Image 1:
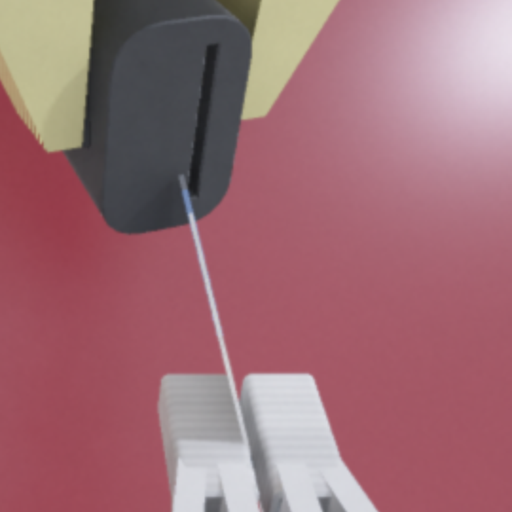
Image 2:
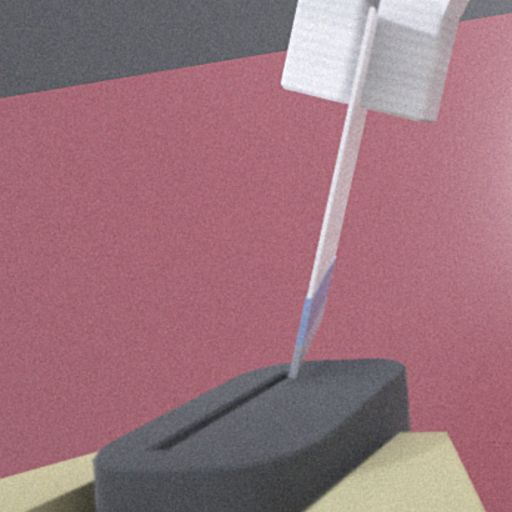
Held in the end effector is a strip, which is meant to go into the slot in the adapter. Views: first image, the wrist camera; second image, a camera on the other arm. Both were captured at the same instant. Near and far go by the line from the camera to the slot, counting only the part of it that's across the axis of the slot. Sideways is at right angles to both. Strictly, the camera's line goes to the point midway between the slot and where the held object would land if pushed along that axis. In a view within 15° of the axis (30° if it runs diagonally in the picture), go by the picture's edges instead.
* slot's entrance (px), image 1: [202, 126]
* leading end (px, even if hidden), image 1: [196, 237]
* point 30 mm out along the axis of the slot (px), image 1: [308, 247]
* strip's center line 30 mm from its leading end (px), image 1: [229, 373]
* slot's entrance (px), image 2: [234, 404]
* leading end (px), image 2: [307, 344]
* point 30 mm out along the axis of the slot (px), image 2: [213, 131]
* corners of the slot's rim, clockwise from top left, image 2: [148, 449], [284, 371], [297, 371], [166, 449]
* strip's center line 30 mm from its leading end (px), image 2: [354, 130]
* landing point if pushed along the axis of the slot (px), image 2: [308, 357]
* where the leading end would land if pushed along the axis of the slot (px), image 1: [191, 231]
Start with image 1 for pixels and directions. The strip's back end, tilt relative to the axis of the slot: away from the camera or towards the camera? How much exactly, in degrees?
towards, 11 deg
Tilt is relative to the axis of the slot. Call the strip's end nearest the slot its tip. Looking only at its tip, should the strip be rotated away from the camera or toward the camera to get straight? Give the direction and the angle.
Toward the camera, 11°
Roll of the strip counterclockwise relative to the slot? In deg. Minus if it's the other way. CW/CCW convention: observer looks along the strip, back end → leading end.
17
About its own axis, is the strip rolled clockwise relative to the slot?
no
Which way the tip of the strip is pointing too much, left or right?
It points too much to the right.
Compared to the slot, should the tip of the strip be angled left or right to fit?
Left.
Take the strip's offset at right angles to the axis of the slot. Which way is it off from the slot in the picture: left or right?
Left
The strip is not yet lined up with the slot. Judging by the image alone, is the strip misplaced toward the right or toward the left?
Toward the left
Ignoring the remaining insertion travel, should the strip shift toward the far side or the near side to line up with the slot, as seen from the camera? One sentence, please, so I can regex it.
It should shift toward the near side.
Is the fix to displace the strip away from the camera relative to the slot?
No
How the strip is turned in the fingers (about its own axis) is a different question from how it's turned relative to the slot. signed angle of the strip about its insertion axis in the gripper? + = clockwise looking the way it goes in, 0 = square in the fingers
-17°
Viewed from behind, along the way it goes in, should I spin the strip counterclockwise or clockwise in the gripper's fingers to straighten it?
clockwise
